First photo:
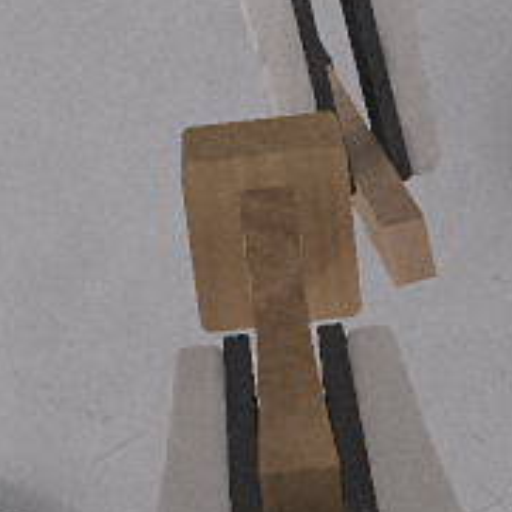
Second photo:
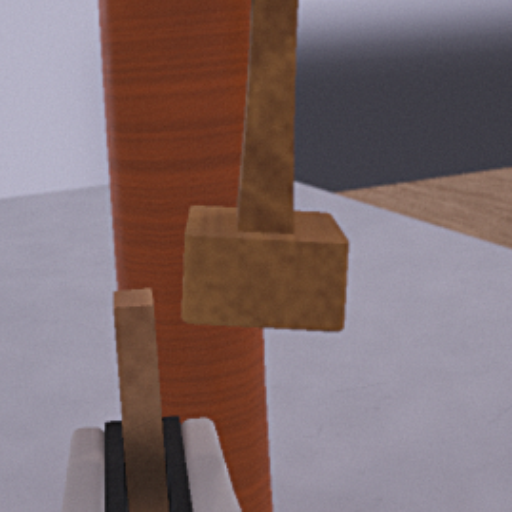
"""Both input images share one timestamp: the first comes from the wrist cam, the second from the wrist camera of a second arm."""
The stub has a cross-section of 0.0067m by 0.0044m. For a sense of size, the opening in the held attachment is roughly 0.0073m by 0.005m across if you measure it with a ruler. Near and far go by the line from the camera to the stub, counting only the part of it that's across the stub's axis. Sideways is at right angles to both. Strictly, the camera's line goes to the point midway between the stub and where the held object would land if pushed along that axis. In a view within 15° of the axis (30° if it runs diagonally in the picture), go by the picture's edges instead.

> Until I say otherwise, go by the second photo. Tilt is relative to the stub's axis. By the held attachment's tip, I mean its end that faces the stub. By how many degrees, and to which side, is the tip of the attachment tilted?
6° to the left

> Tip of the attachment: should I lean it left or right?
Right.

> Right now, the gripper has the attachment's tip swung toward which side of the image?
Left

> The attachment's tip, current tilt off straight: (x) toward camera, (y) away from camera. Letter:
x

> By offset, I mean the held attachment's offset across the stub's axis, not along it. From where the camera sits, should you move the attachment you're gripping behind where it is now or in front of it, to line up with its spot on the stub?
Behind

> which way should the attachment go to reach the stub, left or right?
left

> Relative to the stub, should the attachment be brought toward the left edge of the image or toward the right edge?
It should be brought toward the left edge.

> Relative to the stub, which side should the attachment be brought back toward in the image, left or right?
Left
